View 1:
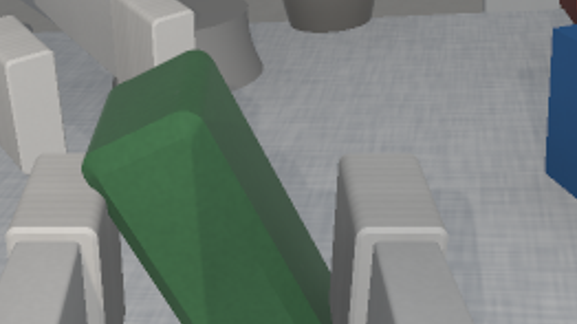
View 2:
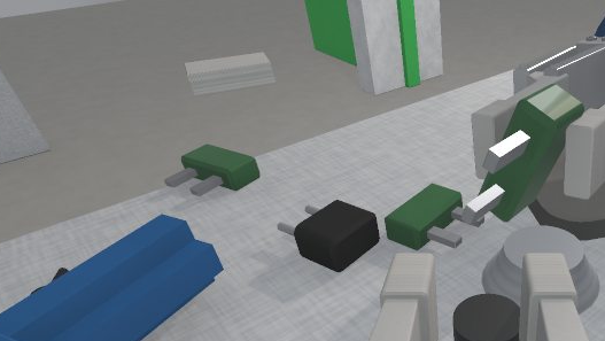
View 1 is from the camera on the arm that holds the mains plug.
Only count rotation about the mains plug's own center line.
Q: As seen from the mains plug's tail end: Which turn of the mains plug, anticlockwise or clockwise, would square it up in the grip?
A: clockwise
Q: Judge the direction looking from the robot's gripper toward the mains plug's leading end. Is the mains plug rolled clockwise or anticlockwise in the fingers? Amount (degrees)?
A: 28° anticlockwise
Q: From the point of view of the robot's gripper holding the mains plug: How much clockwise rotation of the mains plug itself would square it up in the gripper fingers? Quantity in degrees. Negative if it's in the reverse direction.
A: +28
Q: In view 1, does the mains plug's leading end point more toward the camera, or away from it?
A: away
